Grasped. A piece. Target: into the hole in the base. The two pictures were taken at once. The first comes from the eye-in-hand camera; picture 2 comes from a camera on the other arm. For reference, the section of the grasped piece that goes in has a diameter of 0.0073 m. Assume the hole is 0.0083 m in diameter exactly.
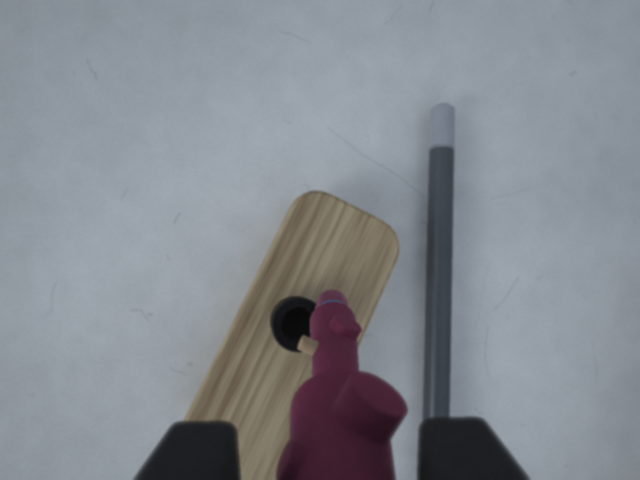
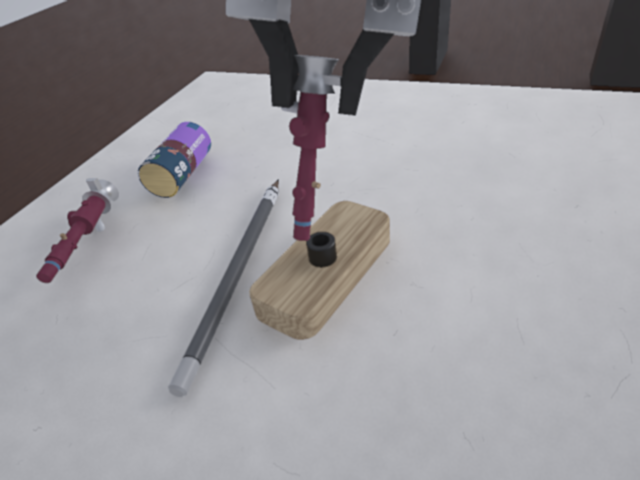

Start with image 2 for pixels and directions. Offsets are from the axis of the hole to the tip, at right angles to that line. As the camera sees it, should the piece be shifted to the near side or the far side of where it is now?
the far side
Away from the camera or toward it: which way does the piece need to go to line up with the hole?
away
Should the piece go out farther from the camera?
Yes
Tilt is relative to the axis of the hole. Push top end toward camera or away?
toward
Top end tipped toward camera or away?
away
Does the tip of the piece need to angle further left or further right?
Further right
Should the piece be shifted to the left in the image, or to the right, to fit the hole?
It should be shifted to the right.
